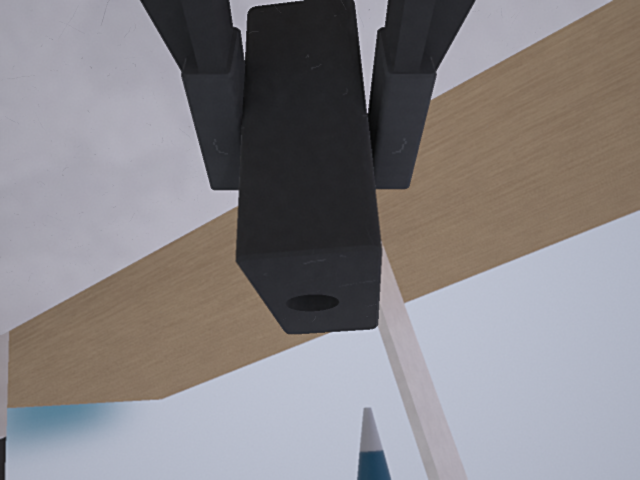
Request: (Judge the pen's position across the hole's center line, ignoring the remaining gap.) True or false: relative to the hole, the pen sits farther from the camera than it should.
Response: False

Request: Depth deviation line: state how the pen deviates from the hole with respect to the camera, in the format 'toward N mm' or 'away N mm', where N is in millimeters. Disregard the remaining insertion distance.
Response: toward 24.2 mm

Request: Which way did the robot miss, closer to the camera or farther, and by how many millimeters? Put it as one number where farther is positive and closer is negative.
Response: -24.2 mm

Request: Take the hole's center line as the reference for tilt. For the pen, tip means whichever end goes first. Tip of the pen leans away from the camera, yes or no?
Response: No

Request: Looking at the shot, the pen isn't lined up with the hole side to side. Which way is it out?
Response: Right

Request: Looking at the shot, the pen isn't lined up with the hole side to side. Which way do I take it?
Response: Left

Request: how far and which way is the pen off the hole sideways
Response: 8.2 mm right
